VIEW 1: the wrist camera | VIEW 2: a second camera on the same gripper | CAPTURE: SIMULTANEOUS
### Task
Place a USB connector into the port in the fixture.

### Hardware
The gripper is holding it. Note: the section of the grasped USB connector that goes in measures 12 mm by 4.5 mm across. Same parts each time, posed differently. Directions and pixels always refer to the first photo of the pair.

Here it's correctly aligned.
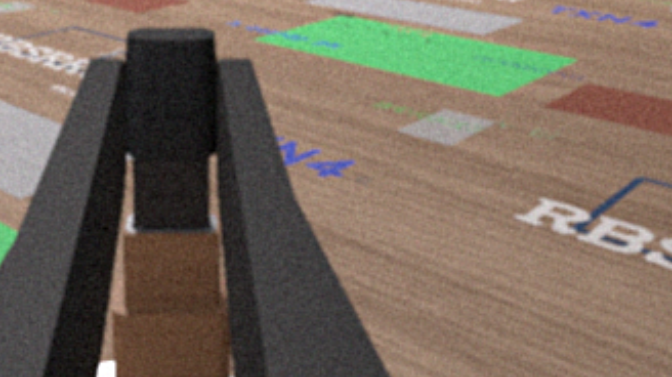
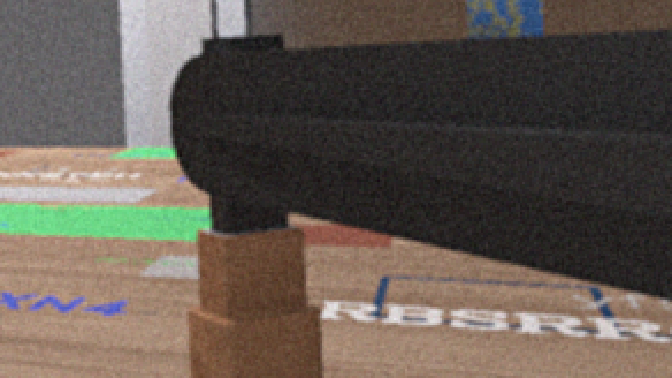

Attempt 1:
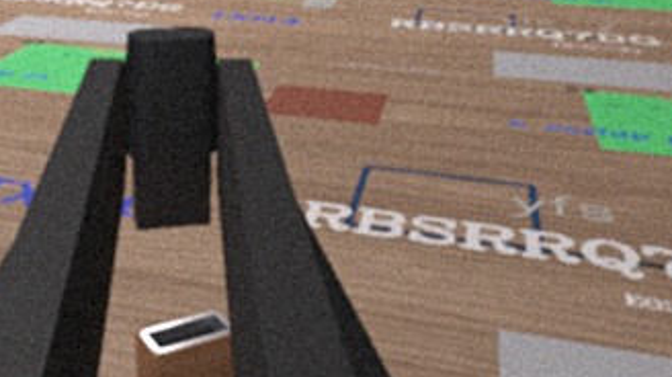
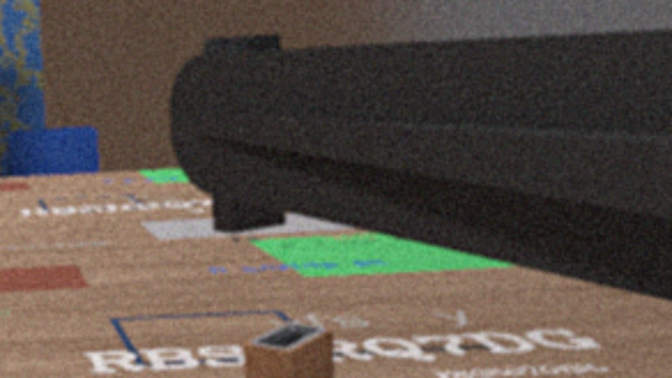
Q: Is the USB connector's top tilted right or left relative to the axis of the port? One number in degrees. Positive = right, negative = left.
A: 0.0
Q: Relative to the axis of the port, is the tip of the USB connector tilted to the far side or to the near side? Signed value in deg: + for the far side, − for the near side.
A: 0.0
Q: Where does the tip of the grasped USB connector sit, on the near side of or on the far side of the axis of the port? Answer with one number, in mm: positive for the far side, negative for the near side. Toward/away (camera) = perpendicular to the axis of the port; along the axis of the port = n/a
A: 5.4
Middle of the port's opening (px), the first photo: (188, 331)

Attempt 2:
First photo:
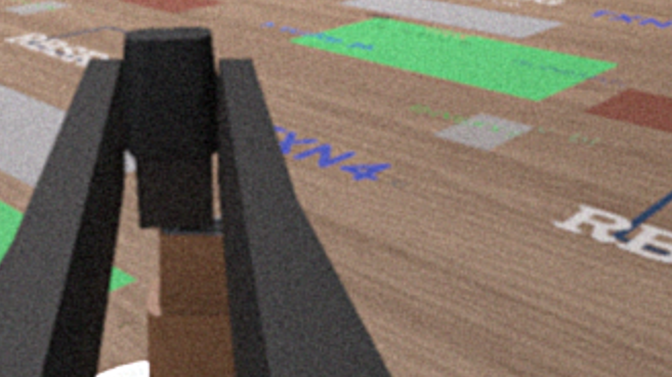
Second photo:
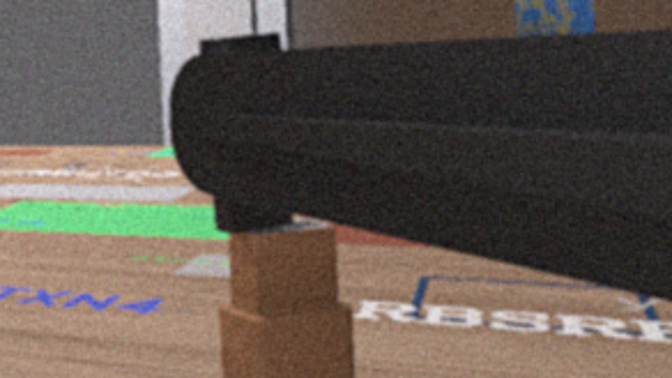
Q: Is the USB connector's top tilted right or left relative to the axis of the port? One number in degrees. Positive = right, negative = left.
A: -2.4
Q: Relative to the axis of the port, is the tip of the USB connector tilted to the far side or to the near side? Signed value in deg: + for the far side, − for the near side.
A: -0.2
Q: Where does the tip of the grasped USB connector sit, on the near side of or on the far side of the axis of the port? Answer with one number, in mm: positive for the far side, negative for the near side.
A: 0.2
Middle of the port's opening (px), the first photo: (207, 225)

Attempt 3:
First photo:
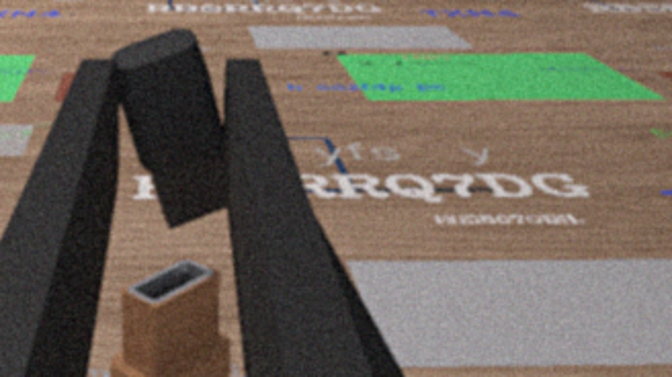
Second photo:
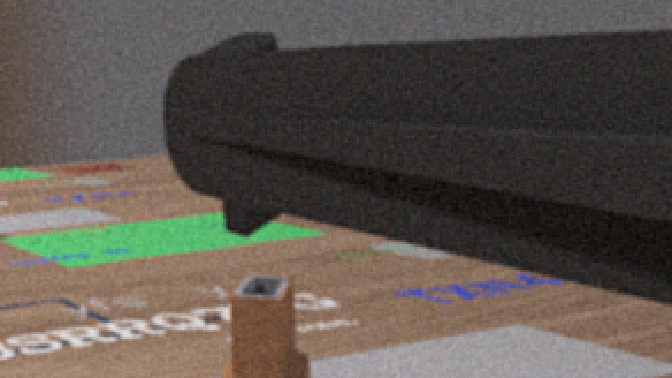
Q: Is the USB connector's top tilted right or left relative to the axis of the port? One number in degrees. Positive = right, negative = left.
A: -13.6
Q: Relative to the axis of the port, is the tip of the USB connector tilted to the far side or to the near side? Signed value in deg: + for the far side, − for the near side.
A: 13.8
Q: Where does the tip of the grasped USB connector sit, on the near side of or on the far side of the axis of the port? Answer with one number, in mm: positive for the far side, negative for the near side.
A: 6.9
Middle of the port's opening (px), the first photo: (171, 280)
